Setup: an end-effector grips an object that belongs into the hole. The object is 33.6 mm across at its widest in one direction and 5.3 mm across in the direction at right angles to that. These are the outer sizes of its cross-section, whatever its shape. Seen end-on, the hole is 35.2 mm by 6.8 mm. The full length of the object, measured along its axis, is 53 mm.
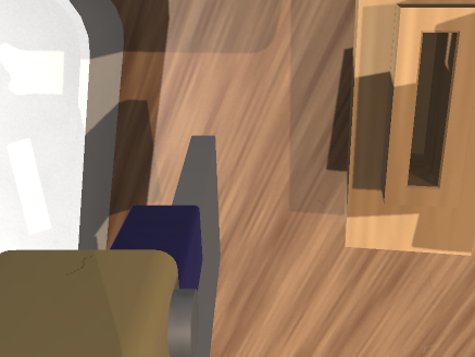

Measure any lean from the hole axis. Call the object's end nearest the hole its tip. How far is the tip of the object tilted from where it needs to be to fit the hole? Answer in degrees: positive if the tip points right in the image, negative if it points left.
-10°

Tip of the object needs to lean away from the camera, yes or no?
Yes

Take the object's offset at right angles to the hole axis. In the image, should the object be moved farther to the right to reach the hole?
Yes

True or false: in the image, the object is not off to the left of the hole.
False

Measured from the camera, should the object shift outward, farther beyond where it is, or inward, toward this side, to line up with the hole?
Inward

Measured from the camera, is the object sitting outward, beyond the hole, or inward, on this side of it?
Outward
